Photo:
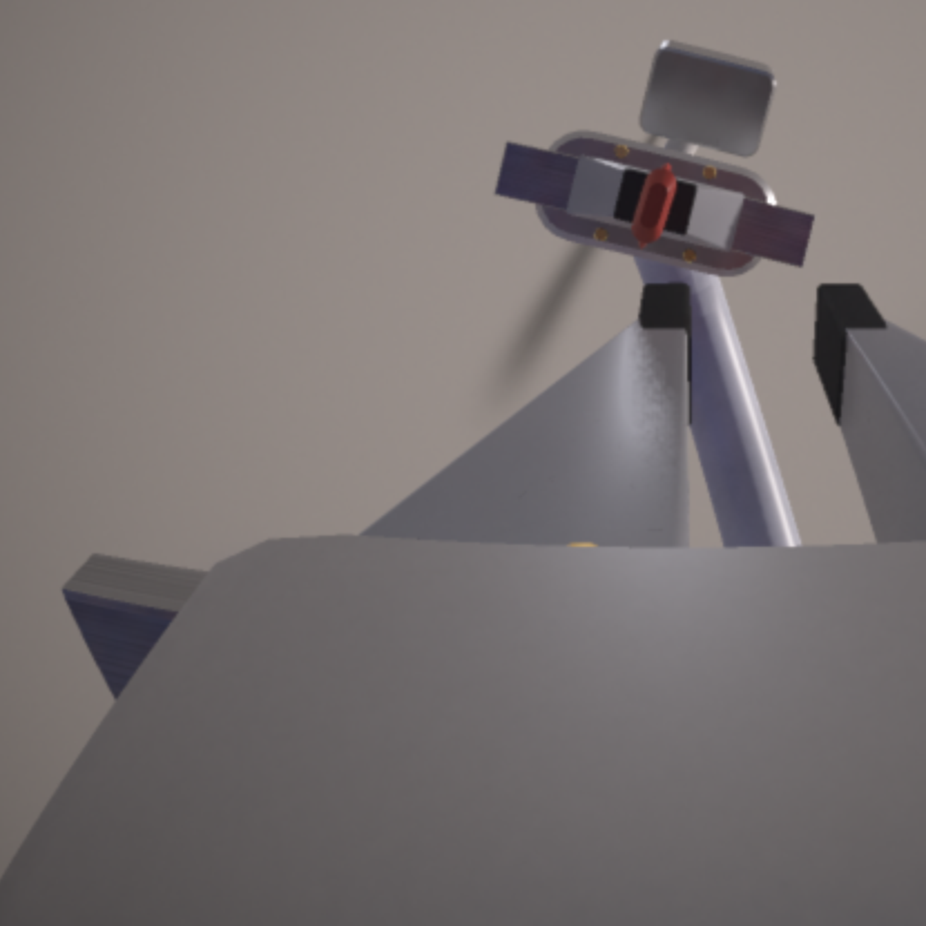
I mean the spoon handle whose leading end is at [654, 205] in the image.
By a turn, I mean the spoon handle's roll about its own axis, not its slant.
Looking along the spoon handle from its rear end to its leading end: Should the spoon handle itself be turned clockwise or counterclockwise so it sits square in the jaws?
clockwise
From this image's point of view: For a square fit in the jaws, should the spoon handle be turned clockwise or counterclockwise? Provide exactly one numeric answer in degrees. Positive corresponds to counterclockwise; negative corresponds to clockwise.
4
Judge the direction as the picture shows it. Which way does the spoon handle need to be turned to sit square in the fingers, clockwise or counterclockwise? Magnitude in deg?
counterclockwise, 4°
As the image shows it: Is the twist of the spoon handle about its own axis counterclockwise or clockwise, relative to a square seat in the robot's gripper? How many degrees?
clockwise, 4°
